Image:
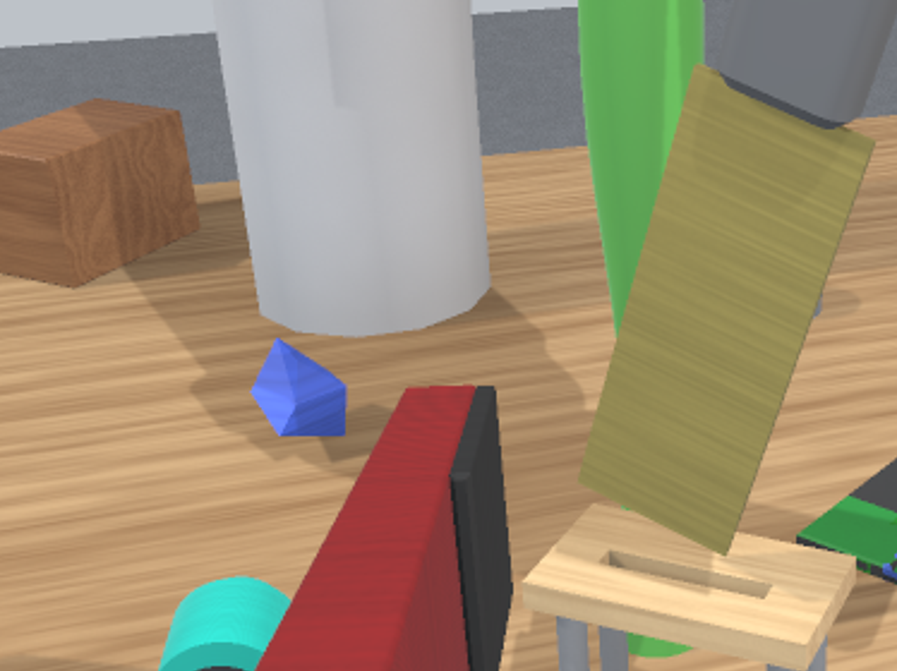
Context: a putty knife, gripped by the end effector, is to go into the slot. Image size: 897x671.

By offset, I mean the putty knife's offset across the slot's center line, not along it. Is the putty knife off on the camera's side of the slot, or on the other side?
the camera's side

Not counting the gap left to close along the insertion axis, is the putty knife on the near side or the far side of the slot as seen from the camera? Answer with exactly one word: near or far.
near

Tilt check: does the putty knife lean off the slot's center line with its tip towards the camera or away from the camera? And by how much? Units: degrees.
Away, 5°

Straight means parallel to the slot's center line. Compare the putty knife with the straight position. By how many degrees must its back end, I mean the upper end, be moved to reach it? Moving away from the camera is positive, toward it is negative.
+5°

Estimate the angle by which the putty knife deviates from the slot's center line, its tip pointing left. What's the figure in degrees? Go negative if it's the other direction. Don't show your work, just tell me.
16

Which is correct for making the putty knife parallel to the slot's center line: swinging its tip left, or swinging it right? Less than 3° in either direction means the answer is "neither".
Right

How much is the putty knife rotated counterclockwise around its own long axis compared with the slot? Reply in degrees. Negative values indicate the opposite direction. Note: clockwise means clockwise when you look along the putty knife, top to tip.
-2

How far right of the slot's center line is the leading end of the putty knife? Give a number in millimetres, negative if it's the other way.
-5.0

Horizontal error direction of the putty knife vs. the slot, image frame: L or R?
L
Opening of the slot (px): (684, 573)
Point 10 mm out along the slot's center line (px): (683, 520)
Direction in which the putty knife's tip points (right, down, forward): [-0.29, 0.81, 0.51]
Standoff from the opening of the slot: 13.5 mm
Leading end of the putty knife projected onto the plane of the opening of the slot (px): (653, 591)
